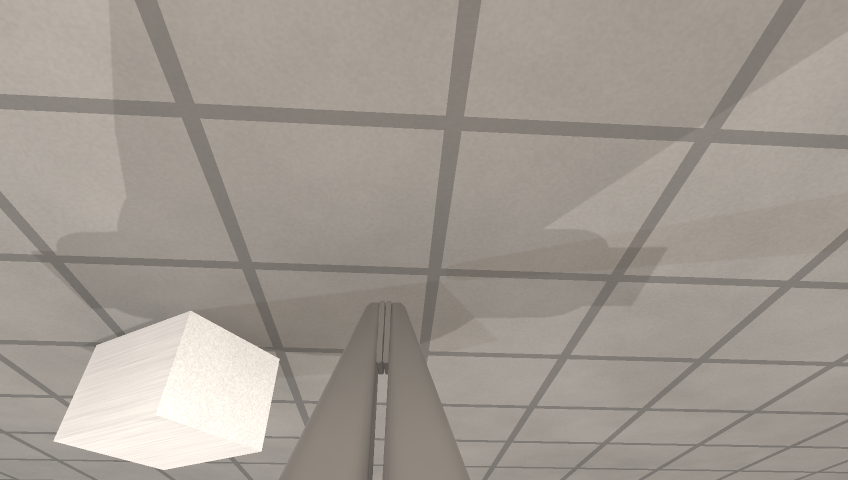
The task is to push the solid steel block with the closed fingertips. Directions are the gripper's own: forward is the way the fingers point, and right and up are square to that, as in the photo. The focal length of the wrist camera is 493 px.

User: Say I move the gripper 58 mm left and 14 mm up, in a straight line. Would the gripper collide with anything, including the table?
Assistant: No

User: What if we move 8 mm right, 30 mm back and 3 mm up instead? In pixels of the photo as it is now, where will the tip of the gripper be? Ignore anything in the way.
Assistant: [420, 435]
